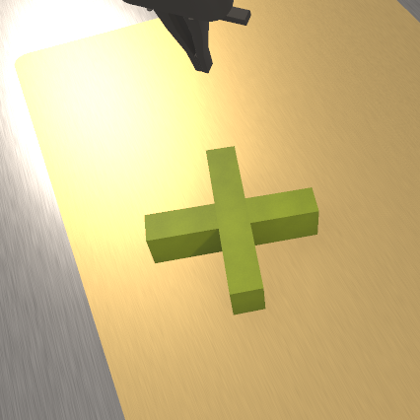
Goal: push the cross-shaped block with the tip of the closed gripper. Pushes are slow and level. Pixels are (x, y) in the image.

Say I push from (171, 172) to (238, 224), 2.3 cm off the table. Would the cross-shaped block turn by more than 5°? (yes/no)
no

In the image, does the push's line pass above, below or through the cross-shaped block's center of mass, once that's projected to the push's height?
Through it

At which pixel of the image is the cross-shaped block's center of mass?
(234, 225)

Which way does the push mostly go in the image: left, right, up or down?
right
